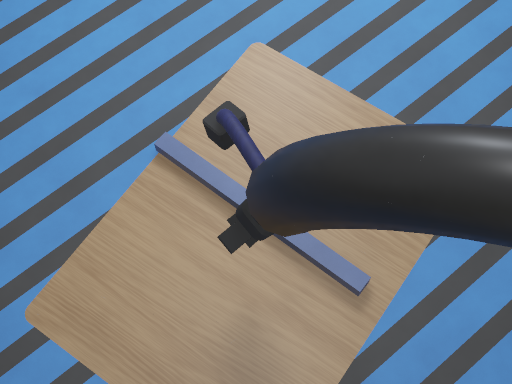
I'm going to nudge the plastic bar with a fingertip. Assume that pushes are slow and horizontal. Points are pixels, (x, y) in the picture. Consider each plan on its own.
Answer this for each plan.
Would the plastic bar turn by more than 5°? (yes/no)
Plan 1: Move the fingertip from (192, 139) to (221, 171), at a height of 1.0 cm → no
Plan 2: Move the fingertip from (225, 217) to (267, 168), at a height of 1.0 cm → yes
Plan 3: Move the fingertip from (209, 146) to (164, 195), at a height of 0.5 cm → yes
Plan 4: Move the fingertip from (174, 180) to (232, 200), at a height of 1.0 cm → no
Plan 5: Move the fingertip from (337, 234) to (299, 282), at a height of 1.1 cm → yes
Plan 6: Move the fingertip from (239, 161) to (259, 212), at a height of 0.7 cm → no
